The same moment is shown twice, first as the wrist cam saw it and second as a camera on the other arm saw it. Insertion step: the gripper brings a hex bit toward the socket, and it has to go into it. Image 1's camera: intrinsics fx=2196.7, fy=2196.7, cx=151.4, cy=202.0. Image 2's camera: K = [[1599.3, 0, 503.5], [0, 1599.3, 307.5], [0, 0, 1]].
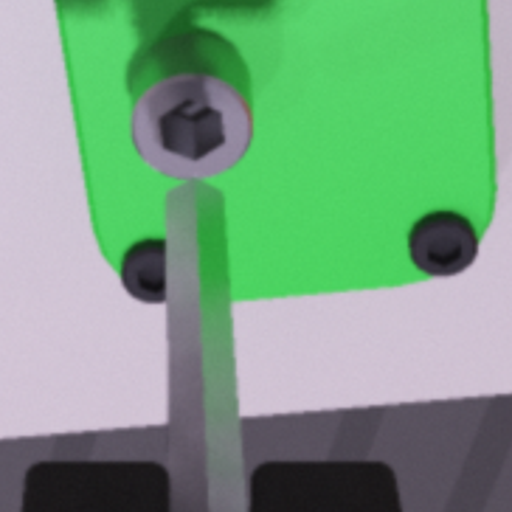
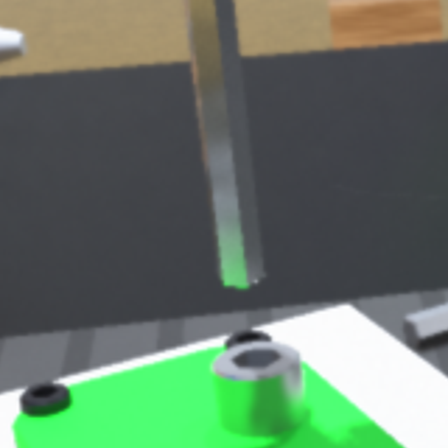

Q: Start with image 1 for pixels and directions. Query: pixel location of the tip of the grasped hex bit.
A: (194, 205)
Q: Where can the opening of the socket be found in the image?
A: (191, 130)
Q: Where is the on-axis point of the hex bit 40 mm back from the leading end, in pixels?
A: (204, 457)
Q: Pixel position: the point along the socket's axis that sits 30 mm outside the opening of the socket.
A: (191, 329)
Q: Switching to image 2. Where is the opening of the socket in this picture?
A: (256, 358)
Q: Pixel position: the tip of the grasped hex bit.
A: (241, 277)
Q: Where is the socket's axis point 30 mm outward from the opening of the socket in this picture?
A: (226, 119)
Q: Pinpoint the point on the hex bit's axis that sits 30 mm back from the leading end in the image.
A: (213, 39)
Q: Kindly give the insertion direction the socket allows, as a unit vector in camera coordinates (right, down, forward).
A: [0.05, 0.92, 0.39]
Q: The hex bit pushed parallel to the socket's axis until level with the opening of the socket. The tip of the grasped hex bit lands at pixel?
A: (251, 354)
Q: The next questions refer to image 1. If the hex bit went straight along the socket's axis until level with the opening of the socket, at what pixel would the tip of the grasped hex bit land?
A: (194, 143)
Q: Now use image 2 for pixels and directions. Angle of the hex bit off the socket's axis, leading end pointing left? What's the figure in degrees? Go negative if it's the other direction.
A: 0
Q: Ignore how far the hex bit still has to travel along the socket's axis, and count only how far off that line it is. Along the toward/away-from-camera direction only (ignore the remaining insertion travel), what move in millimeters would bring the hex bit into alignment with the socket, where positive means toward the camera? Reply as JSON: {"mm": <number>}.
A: {"mm": 1}
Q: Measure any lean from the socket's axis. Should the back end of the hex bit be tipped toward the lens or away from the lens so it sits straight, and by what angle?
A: Away from the lens, 7°
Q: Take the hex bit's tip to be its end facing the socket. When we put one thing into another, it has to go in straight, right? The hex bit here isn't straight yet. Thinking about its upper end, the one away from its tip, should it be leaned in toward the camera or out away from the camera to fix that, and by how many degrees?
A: Out away from the camera, 7 degrees.
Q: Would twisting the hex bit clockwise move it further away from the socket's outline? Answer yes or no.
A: Yes
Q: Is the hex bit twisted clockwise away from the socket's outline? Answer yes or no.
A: Yes
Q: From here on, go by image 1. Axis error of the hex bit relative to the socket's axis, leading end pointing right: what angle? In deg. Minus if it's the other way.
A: -1
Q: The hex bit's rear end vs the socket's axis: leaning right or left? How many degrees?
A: Right, 1 degree
